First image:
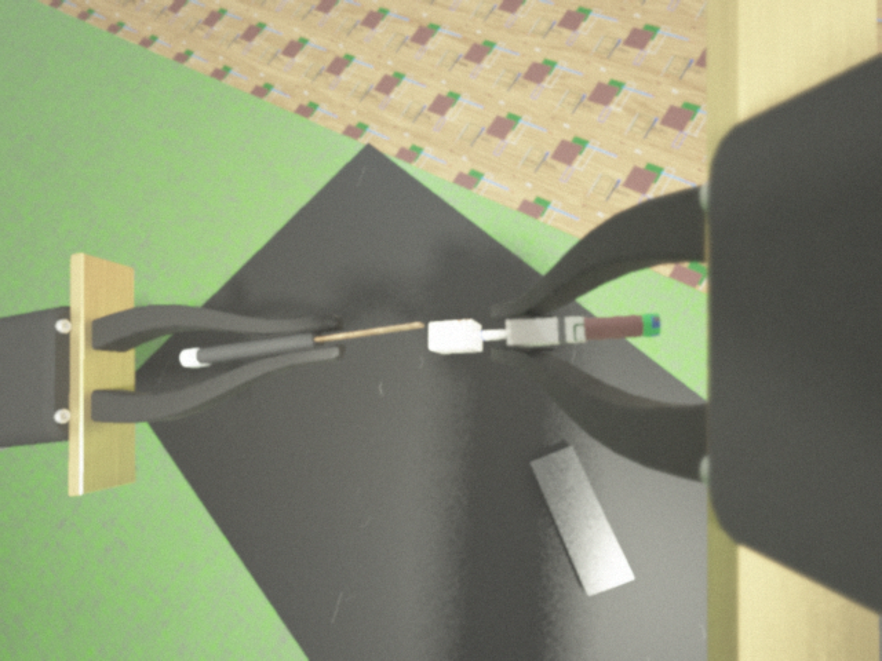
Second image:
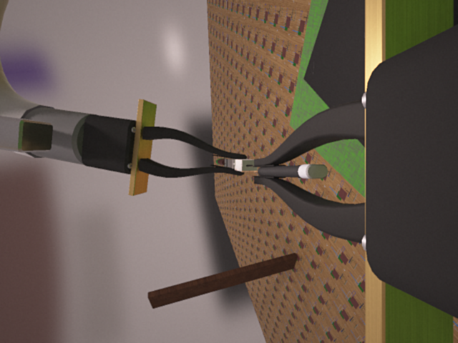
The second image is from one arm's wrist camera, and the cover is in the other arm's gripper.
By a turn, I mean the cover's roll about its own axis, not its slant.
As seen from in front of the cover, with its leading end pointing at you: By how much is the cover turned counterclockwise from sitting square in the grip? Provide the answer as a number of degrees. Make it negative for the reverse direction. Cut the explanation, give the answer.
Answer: 8
